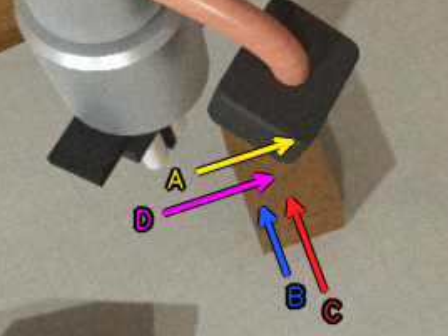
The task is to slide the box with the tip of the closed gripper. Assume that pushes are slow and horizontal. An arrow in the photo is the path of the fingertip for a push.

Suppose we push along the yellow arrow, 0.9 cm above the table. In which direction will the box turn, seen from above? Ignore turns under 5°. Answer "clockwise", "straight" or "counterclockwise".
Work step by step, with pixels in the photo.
The push goes from (198, 171) to (290, 141).
In the photo, it goes mostly right.
The center of mass is at (283, 178).
The push's line passes above the center of mass.
Pushing right, above the center of mass, turns it clockwise.
Answer: clockwise
